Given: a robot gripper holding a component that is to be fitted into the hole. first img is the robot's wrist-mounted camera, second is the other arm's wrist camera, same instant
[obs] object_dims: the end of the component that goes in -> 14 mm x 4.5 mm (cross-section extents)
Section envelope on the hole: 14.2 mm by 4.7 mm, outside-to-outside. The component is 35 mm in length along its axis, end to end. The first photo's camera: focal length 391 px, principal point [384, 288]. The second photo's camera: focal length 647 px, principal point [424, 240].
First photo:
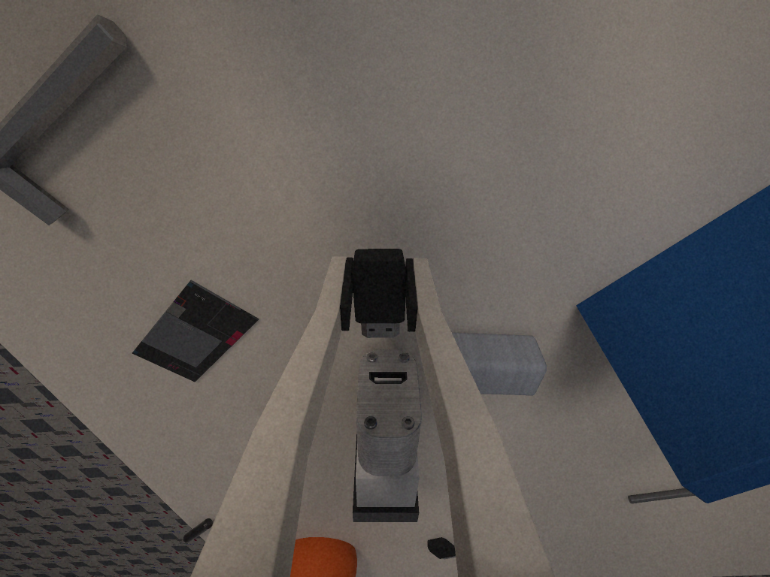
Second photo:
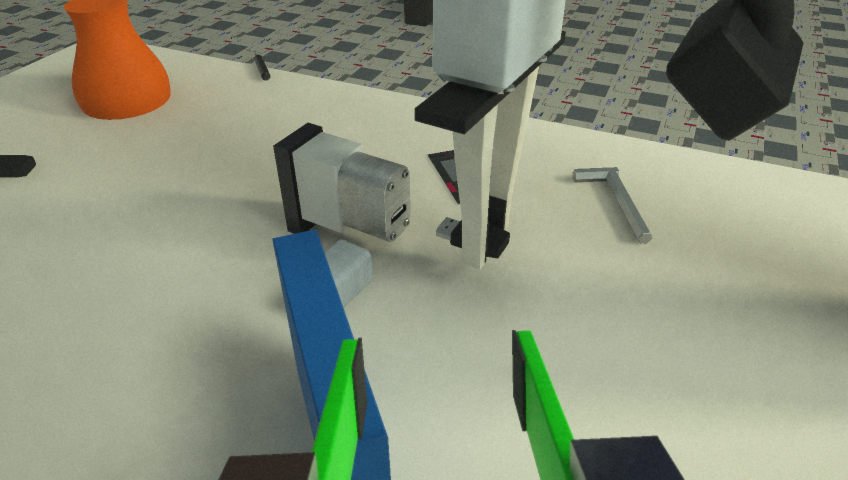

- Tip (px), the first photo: [380, 333]
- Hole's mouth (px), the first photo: [388, 377]
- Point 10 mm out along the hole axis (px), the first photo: [388, 361]
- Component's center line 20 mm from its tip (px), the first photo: [379, 291]
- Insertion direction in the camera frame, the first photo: [-0.02, 0.78, 0.63]
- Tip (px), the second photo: [441, 225]
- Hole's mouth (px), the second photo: [398, 212]
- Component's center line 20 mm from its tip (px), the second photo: [476, 236]
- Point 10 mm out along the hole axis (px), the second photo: [414, 218]
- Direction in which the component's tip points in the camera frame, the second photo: [-0.88, -0.30, 0.36]
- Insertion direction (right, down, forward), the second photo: [-0.86, -0.31, 0.40]
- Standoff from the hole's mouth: 24 mm
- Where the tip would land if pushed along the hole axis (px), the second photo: [402, 211]
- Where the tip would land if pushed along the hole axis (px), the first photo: [379, 375]

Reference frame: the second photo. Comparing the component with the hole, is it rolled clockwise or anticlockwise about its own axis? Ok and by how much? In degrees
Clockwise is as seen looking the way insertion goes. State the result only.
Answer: 0°

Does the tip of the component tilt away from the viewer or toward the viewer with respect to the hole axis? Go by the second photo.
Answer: Toward

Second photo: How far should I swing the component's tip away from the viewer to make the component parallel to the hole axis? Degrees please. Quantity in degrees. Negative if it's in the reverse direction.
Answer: 2

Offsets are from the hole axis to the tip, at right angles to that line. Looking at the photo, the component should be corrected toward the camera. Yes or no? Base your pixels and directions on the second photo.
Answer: Yes

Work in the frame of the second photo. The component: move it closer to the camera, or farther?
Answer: Closer

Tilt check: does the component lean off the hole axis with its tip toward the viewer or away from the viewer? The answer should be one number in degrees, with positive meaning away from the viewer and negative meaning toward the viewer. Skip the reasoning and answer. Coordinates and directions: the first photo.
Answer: -1
